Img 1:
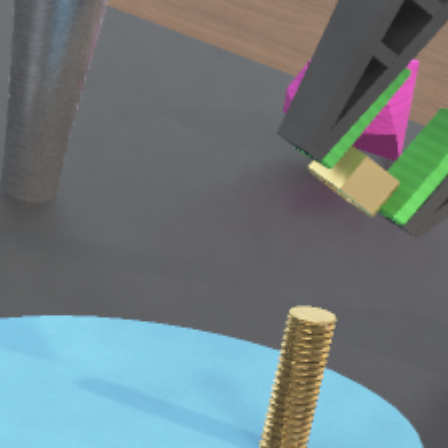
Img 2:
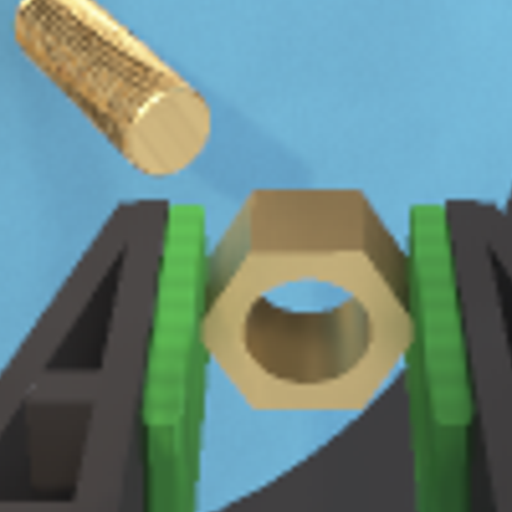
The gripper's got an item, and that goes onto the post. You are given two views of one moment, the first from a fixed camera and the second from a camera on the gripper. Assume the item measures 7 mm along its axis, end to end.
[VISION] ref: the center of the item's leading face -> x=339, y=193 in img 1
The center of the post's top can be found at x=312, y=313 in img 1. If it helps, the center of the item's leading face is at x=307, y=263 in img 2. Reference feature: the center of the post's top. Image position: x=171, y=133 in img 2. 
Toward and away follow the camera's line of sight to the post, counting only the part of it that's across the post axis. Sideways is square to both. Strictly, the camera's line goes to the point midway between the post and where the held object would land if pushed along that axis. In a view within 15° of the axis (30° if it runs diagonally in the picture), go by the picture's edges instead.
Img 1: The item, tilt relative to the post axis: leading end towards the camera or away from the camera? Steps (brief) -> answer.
If it were straight, the item would be seen about 75° from end-on
It's seen about 92° from end-on
Its rear end leans 92 - 75 = 17° away from the camera, so its leading end points towards the camera
Final answer: Towards
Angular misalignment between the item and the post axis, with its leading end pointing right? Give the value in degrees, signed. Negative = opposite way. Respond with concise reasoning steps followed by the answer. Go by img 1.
Leading end at x=339, y=193
10 mm back along its center line: x=381, y=144
If it were straight, that would be at x=353, y=134
The difference has a component of 30.1 px right
At about 6.45 px/mm, that's 30.1 / 6.45 = 4.7 mm
Its rear end leans asin(4.7 / 10) = 28° that way, so its leading end points left
Final answer: -28
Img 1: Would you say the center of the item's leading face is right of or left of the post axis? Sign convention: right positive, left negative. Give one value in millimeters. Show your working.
Leading end at x=339, y=193, post at x=312, y=313
Gap along the axis ≈ 20.9 mm
Pushed straight on, it lands at x=312, y=313
Its miss has a component of 0.4 px left
Scale that way ≈ 6.24 px/mm
Offset = 0.4 / 6.24 = 0.1 mm
Final answer: -0.1
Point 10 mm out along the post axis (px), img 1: x=325, y=256
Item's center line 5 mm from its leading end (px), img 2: x=307, y=313
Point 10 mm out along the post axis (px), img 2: x=230, y=190
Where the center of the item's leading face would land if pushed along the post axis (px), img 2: x=171, y=133
